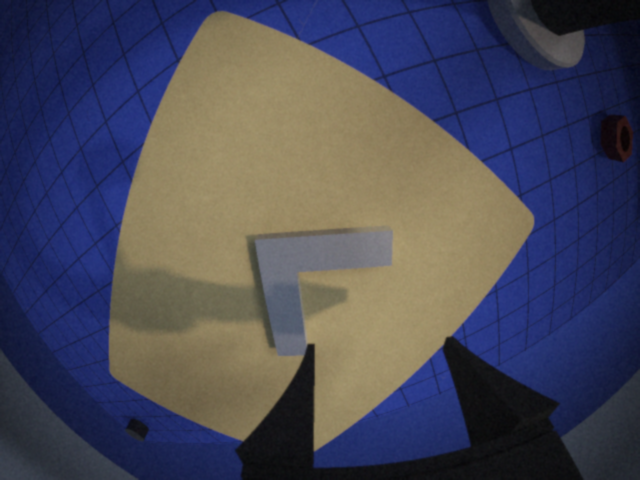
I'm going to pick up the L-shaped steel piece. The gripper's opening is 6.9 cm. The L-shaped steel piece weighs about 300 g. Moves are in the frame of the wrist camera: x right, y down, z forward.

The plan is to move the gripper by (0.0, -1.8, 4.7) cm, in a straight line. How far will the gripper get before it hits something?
All the way
